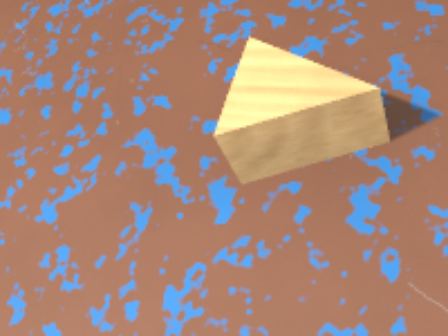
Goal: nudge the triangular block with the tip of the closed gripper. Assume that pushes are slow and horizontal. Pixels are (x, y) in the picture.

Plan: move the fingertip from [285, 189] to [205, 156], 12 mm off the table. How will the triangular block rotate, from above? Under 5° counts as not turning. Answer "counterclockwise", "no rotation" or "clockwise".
clockwise
